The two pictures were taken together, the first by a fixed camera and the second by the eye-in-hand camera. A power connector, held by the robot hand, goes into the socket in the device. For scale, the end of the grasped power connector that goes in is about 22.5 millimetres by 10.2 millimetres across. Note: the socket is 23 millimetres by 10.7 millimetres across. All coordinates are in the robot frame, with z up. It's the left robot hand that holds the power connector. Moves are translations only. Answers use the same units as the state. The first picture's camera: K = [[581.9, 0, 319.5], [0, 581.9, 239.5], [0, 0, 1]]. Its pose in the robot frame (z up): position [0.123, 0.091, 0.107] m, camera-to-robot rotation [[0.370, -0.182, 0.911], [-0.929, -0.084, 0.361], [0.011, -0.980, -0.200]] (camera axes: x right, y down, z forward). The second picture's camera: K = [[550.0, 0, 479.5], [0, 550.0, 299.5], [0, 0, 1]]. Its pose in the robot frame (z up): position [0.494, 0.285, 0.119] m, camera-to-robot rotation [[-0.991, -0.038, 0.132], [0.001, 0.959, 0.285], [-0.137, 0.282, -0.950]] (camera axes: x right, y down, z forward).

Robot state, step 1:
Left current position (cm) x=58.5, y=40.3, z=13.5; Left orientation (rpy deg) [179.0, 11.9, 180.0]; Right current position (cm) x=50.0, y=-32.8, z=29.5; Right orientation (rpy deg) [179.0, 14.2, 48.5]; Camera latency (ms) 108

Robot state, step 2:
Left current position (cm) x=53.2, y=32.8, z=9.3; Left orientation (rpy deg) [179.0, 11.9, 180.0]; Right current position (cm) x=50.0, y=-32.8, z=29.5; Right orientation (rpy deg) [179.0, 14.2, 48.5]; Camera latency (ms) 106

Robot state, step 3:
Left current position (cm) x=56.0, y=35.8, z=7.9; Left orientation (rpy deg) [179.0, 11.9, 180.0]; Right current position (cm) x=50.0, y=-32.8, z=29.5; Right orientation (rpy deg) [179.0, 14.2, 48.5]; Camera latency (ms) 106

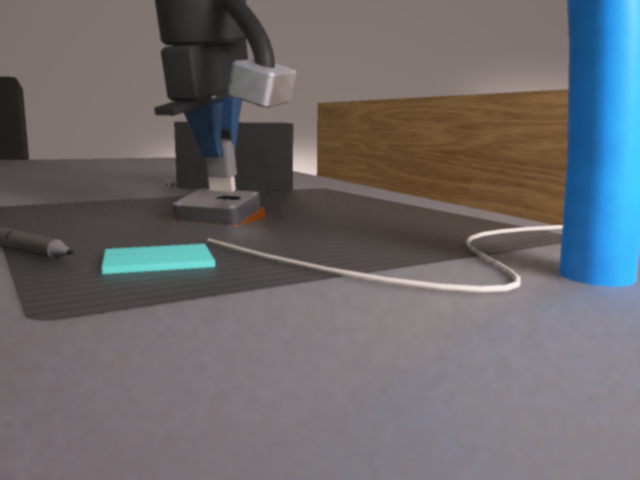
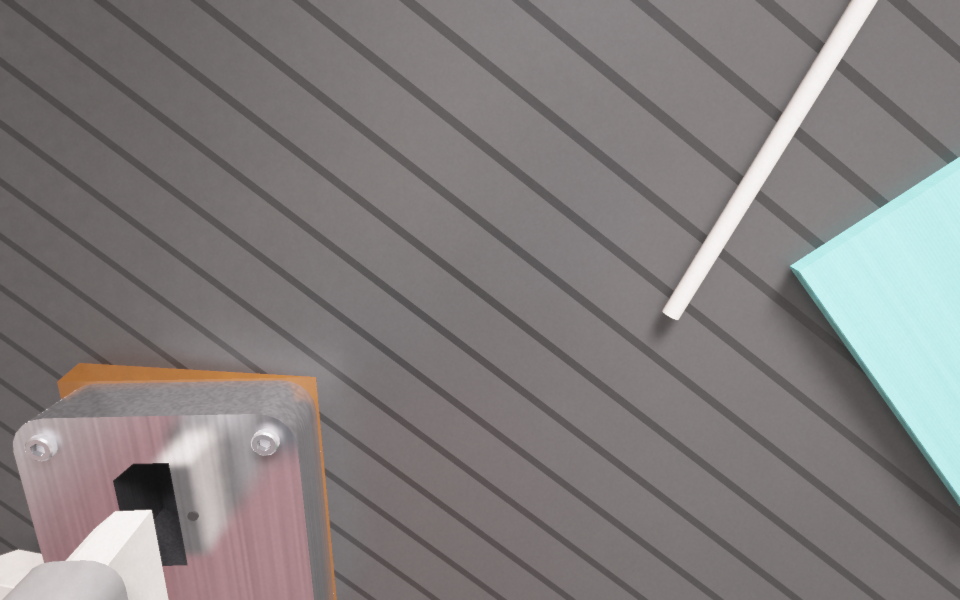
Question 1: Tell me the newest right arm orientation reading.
[179.0, 14.2, 48.5]
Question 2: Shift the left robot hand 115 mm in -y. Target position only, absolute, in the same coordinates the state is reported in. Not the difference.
x=56.0, y=24.3, z=7.9
